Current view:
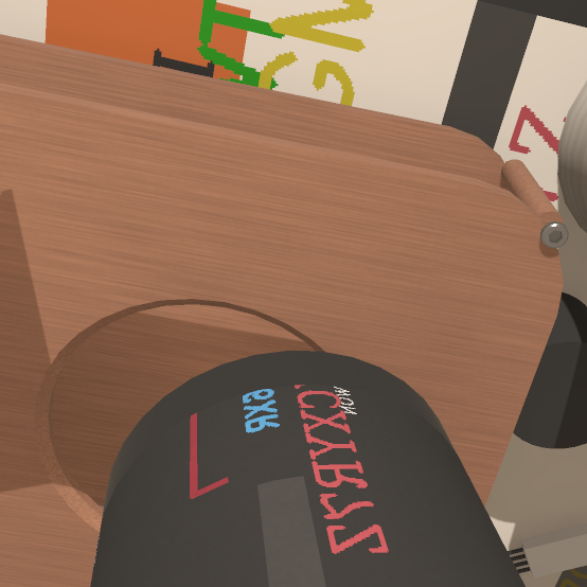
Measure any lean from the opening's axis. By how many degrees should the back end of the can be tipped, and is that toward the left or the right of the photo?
10.3°, toward the left.
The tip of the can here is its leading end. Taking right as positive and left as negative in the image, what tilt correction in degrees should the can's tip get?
10.3°
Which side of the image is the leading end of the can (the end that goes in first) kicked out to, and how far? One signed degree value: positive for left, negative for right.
10.3°
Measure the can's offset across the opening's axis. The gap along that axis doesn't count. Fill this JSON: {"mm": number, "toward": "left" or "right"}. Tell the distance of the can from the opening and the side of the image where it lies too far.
{"mm": 16.1, "toward": "right"}
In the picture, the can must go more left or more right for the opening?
More left
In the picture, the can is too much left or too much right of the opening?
Too much right
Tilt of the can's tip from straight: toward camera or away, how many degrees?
Away, 4.1°
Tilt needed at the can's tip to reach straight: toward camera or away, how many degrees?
Toward, 4.1°
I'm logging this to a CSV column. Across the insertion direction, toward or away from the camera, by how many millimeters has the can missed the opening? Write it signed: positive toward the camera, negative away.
5.5
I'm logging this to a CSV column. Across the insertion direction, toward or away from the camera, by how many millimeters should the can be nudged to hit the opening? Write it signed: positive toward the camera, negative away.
-5.5
